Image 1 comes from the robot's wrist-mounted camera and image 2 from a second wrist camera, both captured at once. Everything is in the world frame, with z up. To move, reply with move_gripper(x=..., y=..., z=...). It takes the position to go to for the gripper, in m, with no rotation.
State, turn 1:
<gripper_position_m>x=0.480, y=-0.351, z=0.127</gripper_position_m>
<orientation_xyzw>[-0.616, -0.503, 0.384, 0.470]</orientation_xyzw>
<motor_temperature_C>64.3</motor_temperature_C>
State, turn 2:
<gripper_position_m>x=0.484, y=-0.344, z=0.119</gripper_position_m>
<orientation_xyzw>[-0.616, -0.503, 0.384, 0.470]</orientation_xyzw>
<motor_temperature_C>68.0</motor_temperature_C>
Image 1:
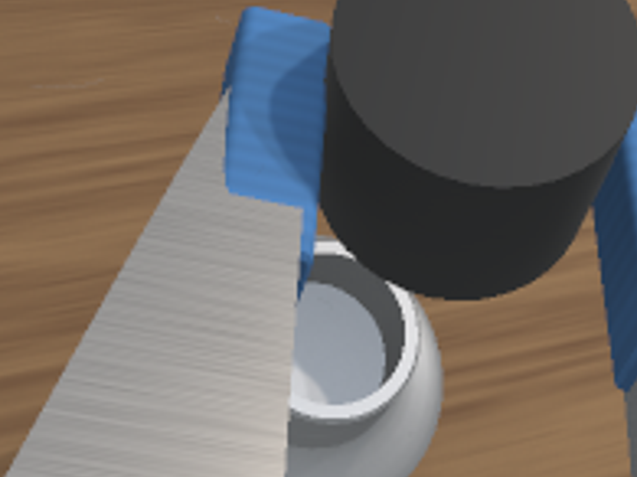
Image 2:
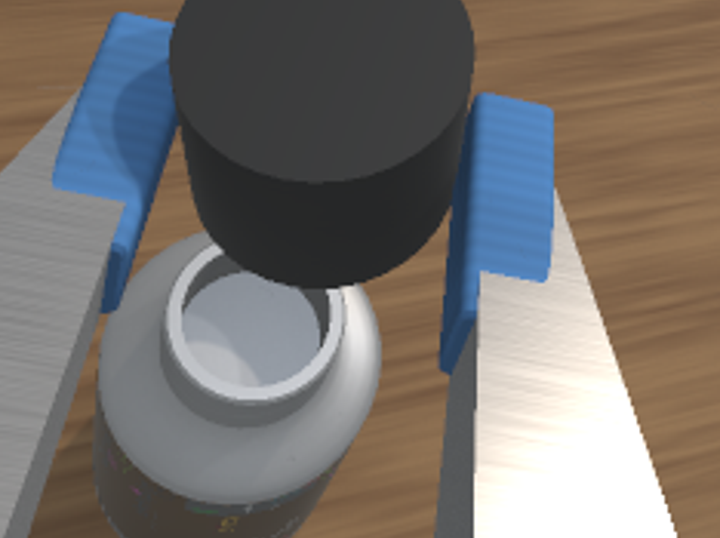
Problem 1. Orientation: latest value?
[-0.616, -0.503, 0.384, 0.470]
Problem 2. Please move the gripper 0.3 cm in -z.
move_gripper(x=0.484, y=-0.344, z=0.116)
